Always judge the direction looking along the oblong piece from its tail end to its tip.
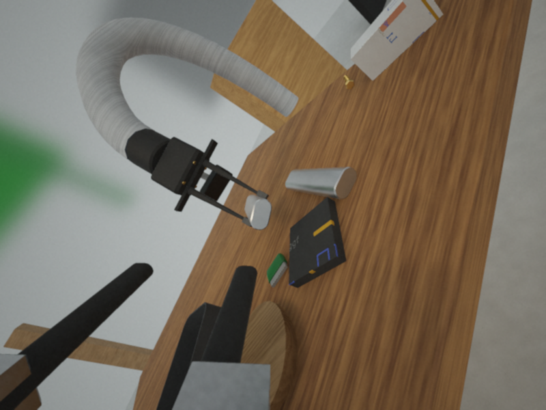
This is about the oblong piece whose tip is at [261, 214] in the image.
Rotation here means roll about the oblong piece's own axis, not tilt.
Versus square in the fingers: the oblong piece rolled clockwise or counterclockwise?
Clockwise

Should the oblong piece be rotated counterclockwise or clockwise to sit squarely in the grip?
Counterclockwise
